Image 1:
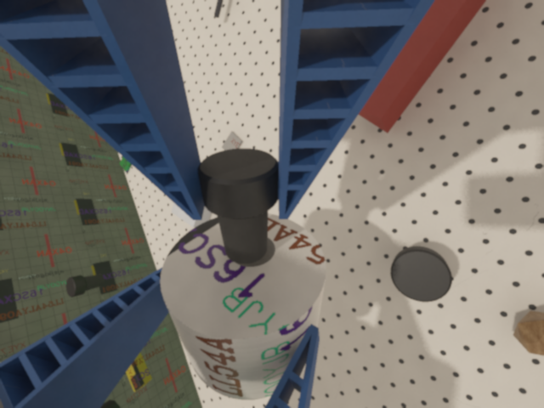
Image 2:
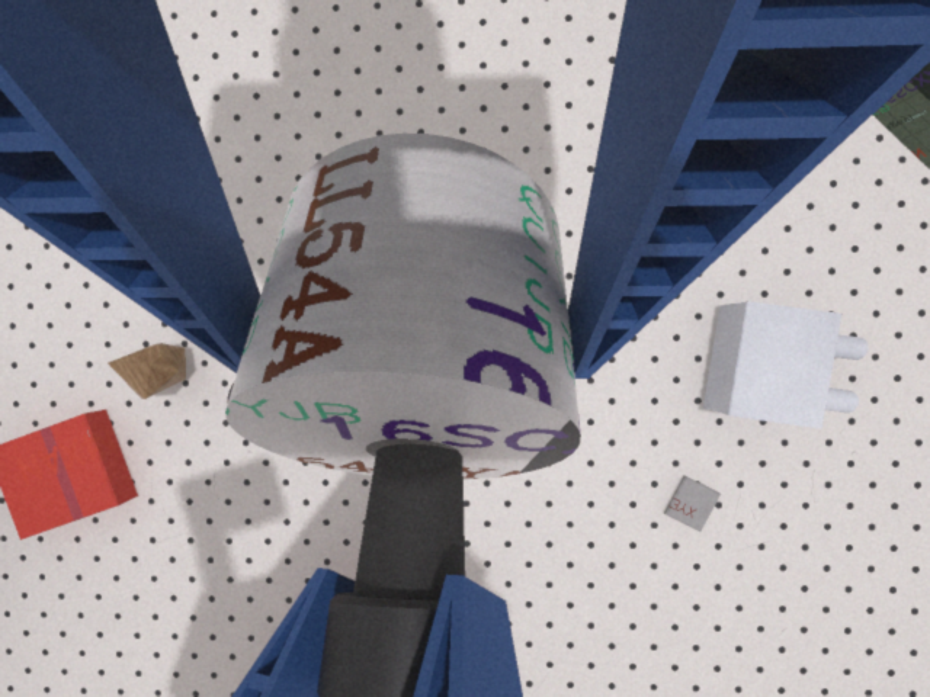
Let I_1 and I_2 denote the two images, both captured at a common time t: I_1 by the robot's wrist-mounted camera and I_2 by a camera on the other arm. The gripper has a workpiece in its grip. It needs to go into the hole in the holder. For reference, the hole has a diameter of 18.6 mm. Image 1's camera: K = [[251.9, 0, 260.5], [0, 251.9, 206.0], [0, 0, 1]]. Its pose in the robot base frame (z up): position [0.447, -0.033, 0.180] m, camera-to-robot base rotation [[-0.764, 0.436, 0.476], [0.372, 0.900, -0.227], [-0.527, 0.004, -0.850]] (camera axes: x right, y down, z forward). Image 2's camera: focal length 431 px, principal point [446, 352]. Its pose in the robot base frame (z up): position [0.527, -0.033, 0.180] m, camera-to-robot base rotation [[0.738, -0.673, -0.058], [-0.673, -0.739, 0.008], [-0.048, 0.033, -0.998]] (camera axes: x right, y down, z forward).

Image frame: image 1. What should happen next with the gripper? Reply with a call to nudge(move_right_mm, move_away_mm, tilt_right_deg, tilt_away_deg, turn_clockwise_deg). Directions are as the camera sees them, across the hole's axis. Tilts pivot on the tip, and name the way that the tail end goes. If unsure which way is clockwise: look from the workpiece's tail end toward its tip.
nudge(2.2, 0.4, 0, -1, 0)
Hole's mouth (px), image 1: [252, 249]
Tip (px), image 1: [246, 248]
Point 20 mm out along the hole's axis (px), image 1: [248, 208]
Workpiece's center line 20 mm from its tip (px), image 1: [242, 206]
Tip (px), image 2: [419, 455]
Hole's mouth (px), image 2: [413, 452]
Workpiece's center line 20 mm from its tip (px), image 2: [411, 573]
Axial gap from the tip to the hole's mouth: 1 mm
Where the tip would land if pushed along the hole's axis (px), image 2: [419, 450]
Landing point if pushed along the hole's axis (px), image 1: [246, 250]
